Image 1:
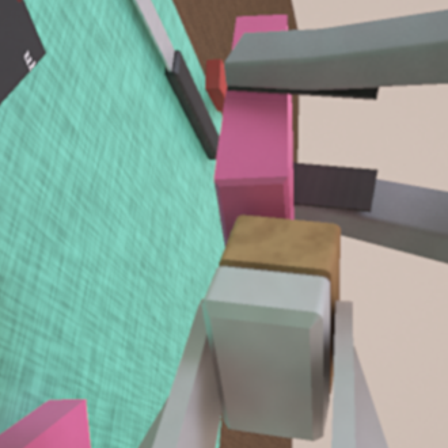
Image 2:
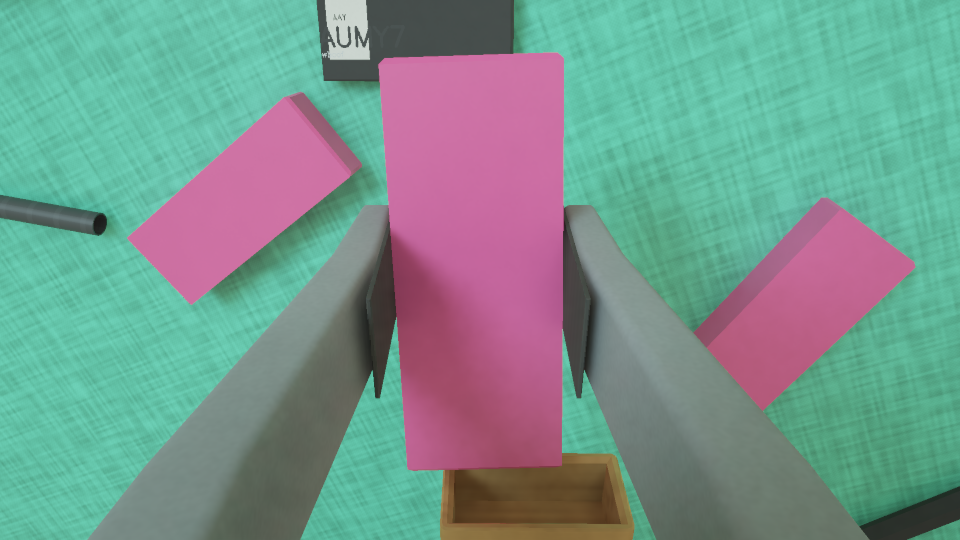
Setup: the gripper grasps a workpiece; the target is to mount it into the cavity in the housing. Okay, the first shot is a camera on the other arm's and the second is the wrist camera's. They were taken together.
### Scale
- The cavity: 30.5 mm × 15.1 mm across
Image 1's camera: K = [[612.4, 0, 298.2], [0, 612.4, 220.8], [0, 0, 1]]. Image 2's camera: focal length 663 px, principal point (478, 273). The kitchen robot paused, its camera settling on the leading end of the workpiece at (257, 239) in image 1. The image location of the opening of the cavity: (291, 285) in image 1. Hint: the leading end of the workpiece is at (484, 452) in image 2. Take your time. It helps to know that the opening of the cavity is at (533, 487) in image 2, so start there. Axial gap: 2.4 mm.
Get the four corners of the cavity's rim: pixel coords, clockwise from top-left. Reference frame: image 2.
(455, 458), (607, 459), (621, 520), (452, 519)
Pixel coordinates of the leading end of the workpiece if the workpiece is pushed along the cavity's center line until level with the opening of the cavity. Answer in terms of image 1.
(254, 247)
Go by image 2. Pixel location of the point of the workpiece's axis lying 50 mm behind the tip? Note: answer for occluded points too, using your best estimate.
(476, 203)
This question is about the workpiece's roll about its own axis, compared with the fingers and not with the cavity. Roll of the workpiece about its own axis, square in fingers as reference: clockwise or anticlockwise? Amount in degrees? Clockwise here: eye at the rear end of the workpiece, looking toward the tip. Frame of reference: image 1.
Clockwise, 0.3°
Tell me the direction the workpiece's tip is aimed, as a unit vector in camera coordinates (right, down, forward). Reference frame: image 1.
[0.02, 0.66, -0.75]
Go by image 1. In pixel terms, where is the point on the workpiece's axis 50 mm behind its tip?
(263, 107)
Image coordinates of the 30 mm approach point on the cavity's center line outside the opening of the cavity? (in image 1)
(315, 197)
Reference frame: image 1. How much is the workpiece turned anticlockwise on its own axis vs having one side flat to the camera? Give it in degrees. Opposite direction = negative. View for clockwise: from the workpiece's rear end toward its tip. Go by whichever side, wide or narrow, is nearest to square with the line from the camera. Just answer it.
-6.8
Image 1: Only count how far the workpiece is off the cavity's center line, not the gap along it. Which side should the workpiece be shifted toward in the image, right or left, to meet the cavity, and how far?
Right, 9 mm
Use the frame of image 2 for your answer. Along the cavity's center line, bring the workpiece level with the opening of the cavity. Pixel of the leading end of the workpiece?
(484, 461)
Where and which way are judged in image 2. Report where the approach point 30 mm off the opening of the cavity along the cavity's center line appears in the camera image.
(542, 358)
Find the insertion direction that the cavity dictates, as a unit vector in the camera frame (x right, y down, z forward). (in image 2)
[-0.01, 0.88, 0.47]
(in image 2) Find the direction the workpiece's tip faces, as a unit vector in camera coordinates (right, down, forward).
[0.03, 0.96, 0.29]
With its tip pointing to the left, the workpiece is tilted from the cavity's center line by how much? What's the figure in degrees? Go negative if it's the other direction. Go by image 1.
-11.5
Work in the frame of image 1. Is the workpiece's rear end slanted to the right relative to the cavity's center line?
No
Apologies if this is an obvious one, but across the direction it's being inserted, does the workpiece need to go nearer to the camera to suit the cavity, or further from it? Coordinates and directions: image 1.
further
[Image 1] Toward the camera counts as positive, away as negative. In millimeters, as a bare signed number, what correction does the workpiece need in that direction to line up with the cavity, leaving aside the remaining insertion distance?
-7
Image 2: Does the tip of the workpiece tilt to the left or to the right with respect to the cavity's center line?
Right
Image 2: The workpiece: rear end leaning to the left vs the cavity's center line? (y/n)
Yes
